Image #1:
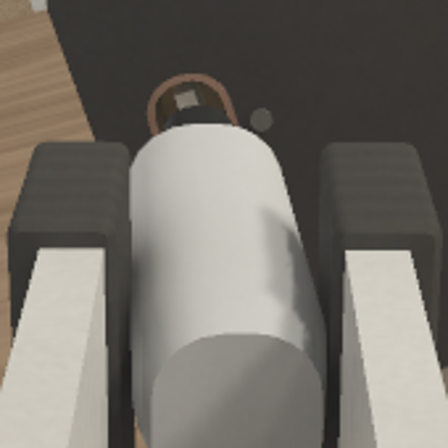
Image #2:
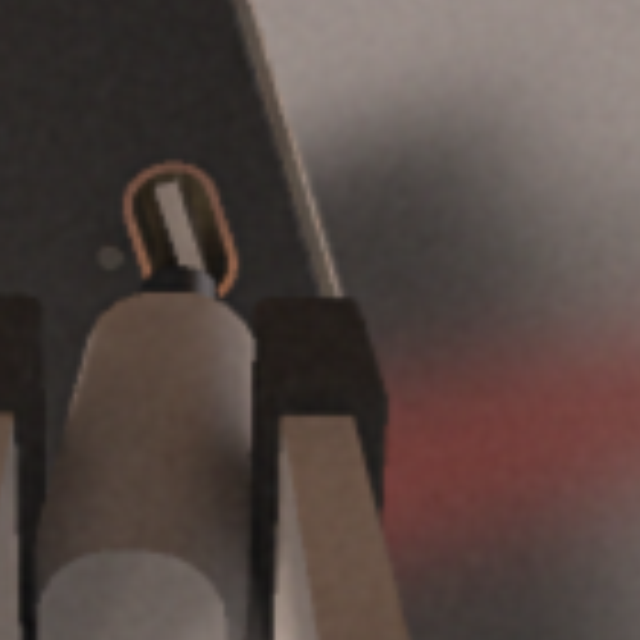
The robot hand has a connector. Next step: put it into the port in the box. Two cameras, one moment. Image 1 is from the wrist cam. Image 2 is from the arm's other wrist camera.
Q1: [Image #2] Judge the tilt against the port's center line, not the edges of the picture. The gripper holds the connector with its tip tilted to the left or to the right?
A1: The tip is tilted to the right.
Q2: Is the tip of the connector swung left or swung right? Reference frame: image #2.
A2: It's swung right.
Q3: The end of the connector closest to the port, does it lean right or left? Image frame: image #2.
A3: It leans right.
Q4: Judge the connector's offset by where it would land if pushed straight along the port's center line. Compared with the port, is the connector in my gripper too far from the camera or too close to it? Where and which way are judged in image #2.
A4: It's too far from the camera.
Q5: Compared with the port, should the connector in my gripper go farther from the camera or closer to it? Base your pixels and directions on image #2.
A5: It should go closer to the camera.
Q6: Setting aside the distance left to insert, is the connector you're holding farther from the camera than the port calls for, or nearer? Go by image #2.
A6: Farther
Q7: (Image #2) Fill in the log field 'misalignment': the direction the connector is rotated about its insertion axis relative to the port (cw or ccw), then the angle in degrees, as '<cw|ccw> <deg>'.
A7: cw 18
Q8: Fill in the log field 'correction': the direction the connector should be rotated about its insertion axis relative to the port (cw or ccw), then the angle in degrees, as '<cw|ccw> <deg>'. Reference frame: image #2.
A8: ccw 18
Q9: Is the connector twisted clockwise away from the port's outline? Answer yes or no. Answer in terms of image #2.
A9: Yes
